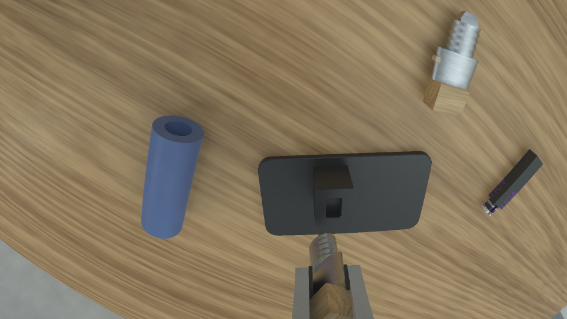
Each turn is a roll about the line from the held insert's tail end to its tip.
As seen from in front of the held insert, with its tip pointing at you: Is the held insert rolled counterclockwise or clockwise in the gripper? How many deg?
30 degrees counterclockwise
